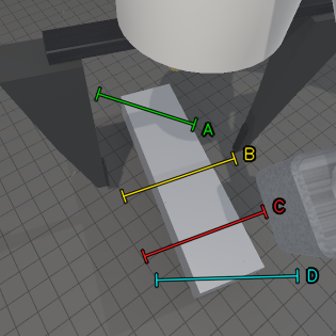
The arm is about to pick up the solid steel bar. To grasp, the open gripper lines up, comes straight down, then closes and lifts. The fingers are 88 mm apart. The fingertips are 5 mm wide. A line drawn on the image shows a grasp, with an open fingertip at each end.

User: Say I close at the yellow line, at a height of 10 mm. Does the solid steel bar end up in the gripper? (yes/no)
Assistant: yes
